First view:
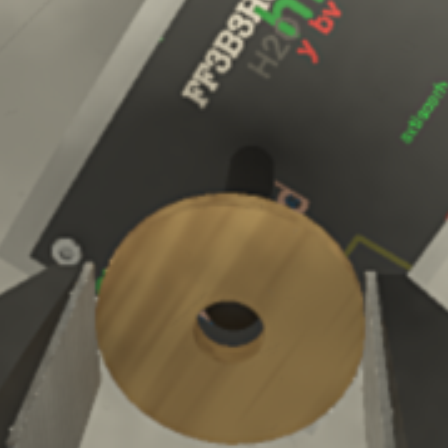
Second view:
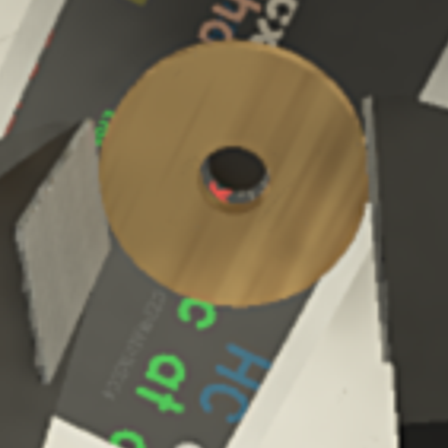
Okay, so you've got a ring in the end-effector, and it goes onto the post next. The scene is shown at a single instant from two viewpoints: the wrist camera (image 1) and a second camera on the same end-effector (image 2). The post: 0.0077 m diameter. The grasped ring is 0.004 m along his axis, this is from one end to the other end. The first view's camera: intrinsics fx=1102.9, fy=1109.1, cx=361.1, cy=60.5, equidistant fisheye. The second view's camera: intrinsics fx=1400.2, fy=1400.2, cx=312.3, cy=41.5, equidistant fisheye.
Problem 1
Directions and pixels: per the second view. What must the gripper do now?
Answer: It's lined up and straight, so guide it straight on.

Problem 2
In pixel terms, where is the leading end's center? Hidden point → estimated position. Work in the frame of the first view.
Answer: [231, 316]

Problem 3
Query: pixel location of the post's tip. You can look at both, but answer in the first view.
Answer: [232, 304]

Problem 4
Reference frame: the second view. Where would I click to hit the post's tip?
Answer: [238, 163]

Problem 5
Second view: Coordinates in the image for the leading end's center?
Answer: [235, 170]

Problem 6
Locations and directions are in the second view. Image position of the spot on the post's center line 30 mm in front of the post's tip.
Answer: [215, 246]

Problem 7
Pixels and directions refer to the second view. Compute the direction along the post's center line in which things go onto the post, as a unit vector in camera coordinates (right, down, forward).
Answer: [0.03, -0.21, 0.98]

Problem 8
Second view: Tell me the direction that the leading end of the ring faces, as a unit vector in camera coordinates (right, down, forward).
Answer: [0.02, -0.21, 0.98]

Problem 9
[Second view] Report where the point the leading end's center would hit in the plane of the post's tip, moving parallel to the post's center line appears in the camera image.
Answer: [237, 162]

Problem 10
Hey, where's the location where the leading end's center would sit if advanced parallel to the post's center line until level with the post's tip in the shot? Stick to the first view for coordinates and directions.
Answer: [233, 305]
